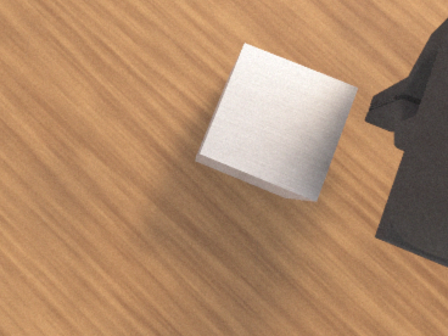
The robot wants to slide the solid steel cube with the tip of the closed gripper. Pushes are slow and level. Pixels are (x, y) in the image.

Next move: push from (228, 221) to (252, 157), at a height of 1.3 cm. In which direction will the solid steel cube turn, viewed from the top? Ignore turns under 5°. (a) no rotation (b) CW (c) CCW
a
